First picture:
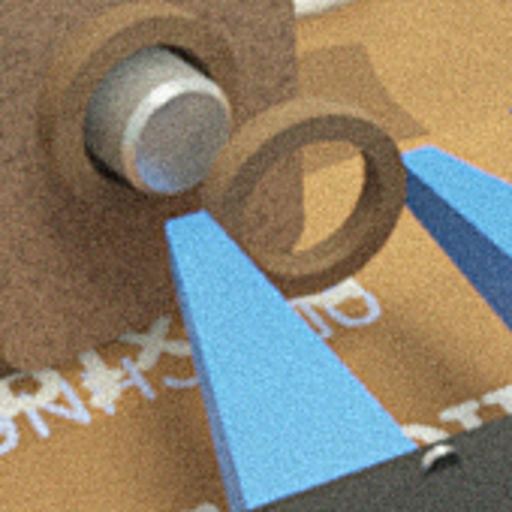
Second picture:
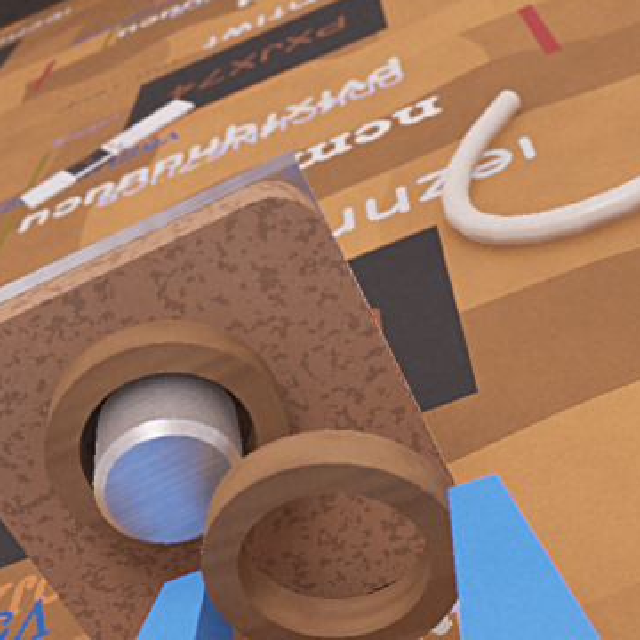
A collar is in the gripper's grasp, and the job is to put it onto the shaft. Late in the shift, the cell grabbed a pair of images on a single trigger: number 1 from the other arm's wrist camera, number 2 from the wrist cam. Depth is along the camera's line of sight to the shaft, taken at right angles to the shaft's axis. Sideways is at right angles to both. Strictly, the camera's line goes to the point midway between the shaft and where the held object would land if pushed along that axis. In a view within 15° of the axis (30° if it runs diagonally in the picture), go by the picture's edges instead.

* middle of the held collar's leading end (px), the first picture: [296, 189]
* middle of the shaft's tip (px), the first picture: [182, 141]
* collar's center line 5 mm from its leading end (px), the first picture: [309, 204]
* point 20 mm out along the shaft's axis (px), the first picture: [256, 196]
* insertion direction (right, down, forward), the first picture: [-0.62, -0.48, 0.63]
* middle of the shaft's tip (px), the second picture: [170, 489]
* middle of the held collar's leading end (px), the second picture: [334, 531]
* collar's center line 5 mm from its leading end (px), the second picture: [334, 558]
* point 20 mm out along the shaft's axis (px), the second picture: [174, 594]
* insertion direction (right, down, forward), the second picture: [-0.16, -0.38, 0.91]
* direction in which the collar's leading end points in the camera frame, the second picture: [0.00, -0.45, 0.89]
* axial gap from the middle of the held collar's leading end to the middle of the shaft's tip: 5 mm
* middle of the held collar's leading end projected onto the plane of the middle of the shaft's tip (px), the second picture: [328, 506]
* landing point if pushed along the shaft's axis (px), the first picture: [277, 175]

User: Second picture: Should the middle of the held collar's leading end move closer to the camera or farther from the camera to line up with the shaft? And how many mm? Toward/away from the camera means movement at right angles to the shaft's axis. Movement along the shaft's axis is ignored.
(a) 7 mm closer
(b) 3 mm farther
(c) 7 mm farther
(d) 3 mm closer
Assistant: a

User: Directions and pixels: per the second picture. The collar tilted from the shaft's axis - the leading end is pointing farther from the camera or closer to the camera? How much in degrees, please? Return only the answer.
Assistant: closer, 4 degrees

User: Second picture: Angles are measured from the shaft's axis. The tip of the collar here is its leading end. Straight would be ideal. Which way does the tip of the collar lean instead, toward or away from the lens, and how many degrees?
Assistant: Toward the lens, 4°

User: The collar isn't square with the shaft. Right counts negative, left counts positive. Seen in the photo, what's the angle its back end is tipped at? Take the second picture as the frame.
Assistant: 10°

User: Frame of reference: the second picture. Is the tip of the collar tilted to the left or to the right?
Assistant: The tip is tilted to the right.

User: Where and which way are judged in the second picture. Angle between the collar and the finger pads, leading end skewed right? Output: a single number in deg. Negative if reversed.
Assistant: 0

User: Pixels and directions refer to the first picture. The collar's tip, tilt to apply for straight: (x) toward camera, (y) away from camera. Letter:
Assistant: x

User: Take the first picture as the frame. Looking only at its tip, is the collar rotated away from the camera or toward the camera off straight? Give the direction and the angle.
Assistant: Away from the camera, 6°
